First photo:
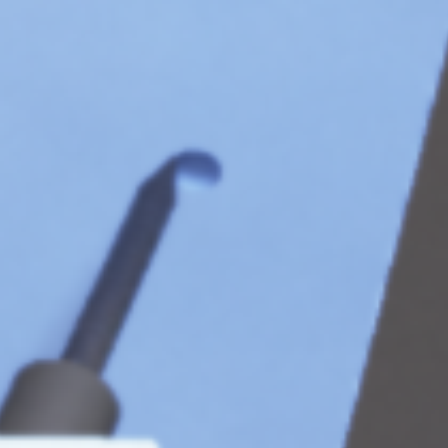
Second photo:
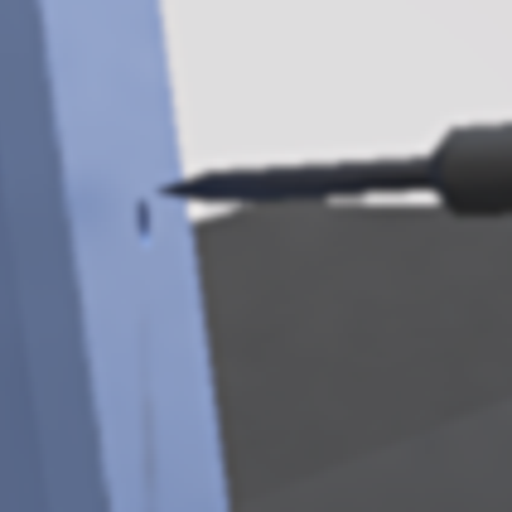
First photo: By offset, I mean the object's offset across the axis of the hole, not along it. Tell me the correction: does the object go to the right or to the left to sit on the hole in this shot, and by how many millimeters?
To the right, 2 millimeters
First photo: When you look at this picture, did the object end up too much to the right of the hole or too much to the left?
left
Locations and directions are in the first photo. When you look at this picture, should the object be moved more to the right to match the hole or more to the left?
right
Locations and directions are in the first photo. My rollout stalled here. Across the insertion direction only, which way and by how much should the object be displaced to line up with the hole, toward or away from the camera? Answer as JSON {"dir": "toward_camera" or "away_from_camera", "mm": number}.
{"dir": "away_from_camera", "mm": 3}
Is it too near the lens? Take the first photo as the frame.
Yes
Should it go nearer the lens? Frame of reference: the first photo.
No
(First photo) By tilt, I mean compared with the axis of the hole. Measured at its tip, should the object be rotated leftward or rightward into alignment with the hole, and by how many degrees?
Leftward, 8°
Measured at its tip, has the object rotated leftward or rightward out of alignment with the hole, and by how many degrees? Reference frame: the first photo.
Rightward, 8°
